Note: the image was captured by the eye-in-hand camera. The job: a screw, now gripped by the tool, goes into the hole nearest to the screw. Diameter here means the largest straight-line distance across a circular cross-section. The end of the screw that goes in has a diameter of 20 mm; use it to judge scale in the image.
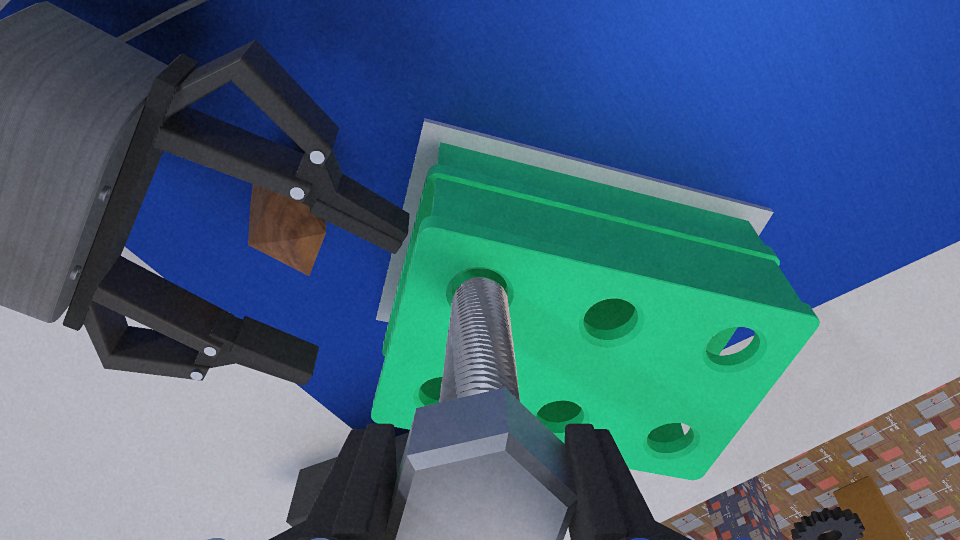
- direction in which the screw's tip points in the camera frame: [0.00, -0.28, 0.96]
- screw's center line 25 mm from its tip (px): (479, 327)
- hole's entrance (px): (479, 294)
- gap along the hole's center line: 5 mm
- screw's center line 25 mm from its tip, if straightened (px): (480, 350)
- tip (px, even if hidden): (479, 302)
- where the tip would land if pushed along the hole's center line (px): (479, 294)
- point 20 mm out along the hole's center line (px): (480, 331)

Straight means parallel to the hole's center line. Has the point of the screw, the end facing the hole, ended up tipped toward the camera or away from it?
Away from it
